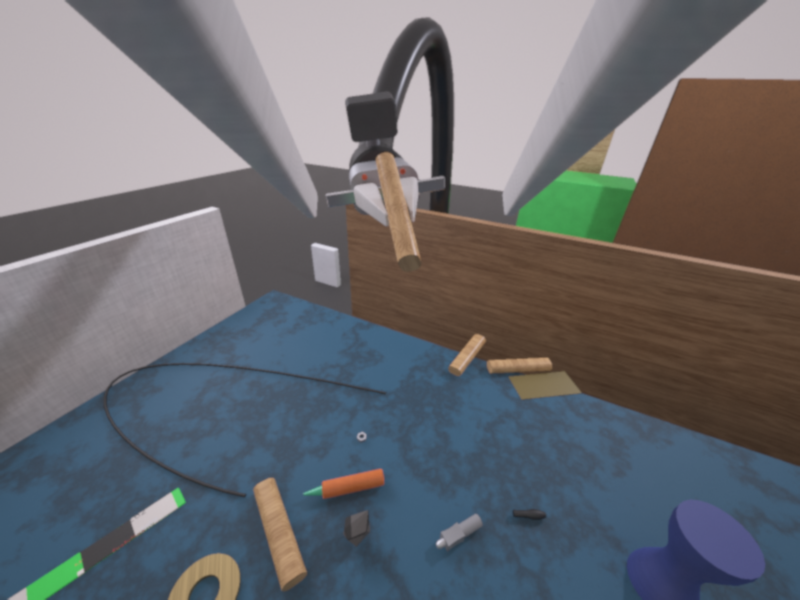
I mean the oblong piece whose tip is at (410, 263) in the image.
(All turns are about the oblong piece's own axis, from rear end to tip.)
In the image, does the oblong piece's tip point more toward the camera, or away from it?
Toward
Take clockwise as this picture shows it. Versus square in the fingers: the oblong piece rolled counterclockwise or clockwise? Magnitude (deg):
13.5 degrees counterclockwise
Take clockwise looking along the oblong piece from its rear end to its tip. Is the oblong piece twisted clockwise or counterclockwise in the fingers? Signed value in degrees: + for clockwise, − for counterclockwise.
+13.5
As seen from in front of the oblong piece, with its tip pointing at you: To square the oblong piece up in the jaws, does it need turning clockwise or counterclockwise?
Clockwise
